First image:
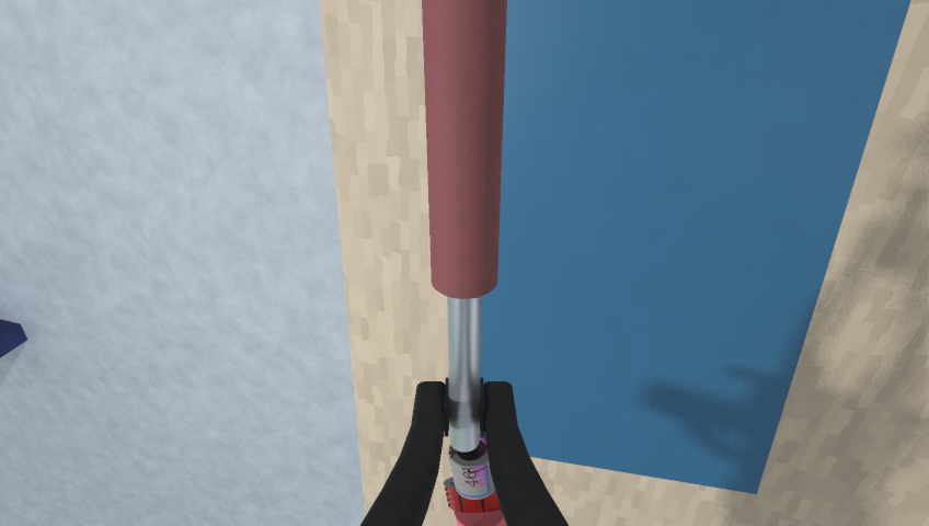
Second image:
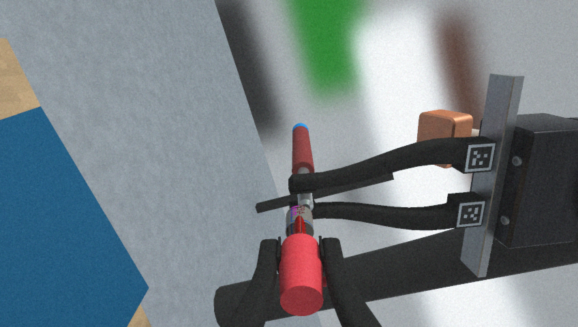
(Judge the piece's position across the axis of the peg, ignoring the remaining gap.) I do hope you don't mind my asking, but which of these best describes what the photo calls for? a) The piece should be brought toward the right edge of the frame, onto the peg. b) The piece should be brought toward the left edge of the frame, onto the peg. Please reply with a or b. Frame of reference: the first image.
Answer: b
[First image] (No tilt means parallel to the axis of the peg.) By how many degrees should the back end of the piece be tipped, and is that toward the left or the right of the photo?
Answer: 7°, toward the left.
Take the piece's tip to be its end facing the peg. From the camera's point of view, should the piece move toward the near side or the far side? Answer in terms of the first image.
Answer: Toward the near side.
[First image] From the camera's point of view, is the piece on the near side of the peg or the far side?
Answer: The far side.
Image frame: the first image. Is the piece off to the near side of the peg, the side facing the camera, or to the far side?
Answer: far
